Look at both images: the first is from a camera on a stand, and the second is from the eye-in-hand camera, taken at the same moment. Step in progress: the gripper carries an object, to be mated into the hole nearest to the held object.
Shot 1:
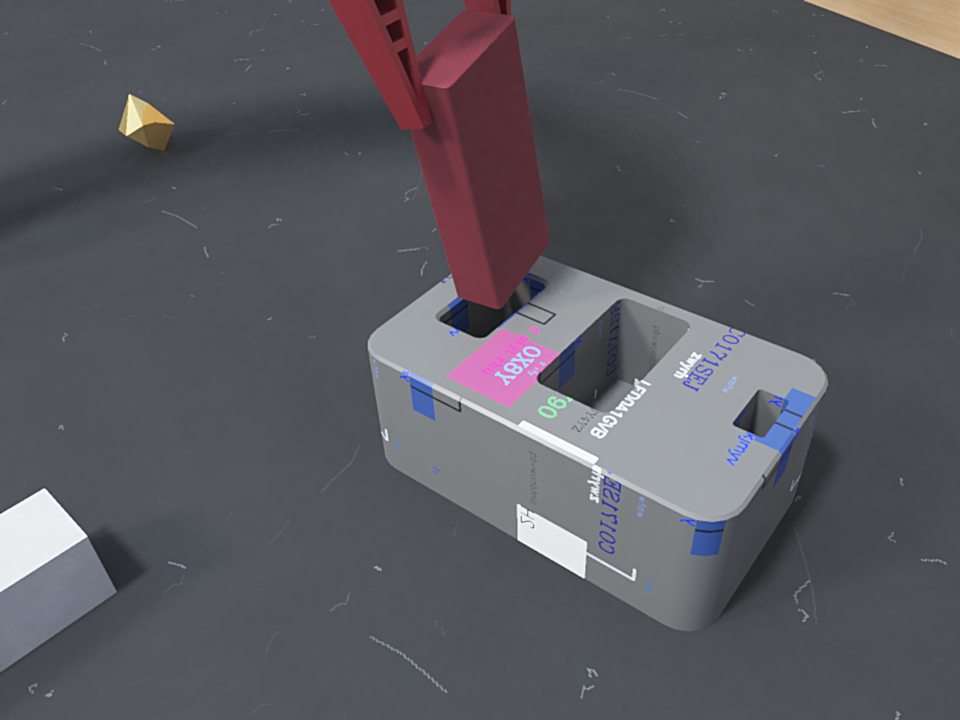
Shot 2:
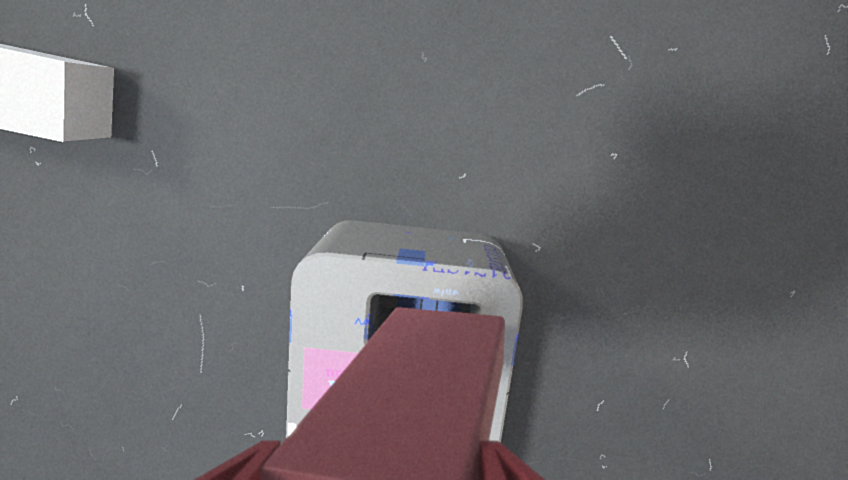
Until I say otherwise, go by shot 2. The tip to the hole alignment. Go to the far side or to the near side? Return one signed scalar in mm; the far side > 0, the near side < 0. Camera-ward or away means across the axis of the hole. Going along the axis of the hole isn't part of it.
0
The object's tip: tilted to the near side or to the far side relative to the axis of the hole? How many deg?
Far side, 2°
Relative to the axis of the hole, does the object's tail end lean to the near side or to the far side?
Near side
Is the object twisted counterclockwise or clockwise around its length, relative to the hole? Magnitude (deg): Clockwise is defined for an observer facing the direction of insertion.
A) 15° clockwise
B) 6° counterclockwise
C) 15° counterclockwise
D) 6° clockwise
B
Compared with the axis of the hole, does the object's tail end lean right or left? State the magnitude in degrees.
Left, 12°
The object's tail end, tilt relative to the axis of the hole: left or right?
Left
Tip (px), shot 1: (504, 268)
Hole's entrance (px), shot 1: (493, 299)
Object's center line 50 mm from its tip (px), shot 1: (479, 154)
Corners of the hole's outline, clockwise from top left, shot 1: (435, 317), (503, 264), (548, 282), (481, 337)
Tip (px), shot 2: (448, 337)
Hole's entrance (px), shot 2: (423, 327)
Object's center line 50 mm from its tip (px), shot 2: (410, 415)
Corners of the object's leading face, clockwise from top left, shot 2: (394, 306), (505, 316), (503, 368), (394, 356)
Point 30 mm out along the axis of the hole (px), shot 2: (420, 368)
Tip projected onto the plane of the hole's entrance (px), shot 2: (447, 326)
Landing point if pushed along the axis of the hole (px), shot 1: (505, 287)
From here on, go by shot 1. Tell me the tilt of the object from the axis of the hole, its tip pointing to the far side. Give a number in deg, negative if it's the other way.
9
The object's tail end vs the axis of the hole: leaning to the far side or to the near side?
Near side
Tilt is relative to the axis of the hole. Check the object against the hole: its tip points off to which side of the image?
Right
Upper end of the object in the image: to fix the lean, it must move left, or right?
right
